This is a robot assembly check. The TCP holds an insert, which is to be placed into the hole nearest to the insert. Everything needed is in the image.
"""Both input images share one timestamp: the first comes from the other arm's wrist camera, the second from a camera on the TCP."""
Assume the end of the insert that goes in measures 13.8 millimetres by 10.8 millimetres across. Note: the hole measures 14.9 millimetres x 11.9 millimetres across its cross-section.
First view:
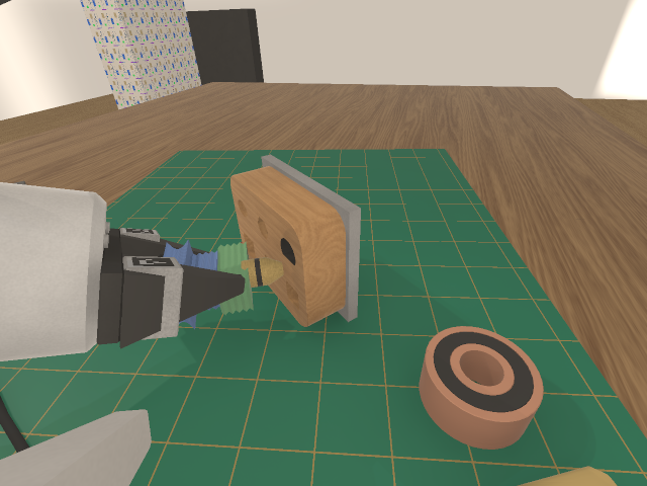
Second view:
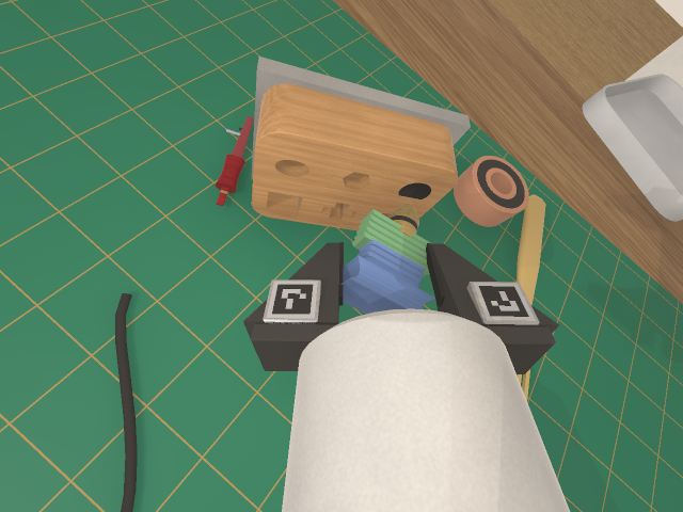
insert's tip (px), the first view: [282, 268]
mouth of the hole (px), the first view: [287, 252]
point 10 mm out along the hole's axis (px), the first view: [269, 259]
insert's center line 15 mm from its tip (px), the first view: [251, 273]
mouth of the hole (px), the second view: [414, 192]
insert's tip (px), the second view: [408, 208]
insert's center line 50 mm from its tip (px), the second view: [377, 300]
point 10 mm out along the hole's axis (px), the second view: [416, 211]
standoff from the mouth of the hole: 4.0 mm
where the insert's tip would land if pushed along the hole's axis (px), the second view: [408, 201]
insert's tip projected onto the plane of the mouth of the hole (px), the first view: [289, 265]
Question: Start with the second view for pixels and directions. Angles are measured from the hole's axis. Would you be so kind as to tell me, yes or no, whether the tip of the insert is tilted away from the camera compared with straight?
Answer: Yes
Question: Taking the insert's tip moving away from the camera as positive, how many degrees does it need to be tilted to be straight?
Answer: -12.0°
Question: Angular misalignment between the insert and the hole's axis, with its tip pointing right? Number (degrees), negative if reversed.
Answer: +17.4
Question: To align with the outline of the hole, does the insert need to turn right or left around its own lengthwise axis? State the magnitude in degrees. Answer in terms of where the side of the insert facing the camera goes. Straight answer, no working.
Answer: left, 4.5°
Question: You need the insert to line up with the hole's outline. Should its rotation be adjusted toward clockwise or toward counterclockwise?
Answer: It should be adjusted toward counterclockwise.
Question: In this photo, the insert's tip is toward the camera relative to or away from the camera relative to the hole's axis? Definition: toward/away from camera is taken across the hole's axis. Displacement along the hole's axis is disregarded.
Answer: away
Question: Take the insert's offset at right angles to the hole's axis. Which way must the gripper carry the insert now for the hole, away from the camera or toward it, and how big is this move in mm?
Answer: Toward the camera, 6.9 mm.
